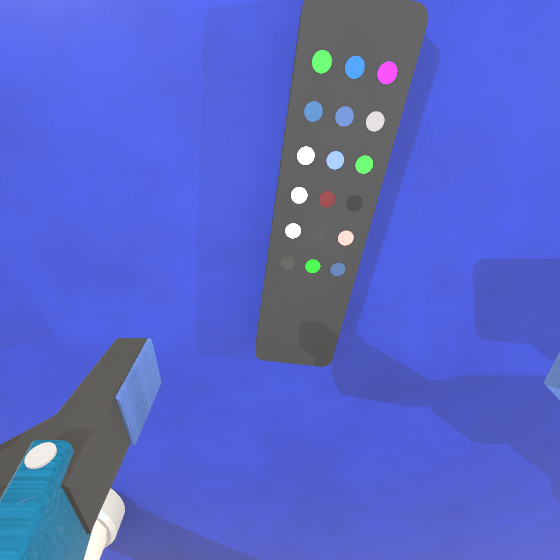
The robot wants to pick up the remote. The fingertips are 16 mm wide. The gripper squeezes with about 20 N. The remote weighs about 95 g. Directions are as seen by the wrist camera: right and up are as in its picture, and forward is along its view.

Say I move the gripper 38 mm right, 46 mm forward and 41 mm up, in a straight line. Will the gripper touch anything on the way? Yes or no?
No

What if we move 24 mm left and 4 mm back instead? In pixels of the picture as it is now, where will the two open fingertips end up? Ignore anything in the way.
[60, 364] and [474, 364]
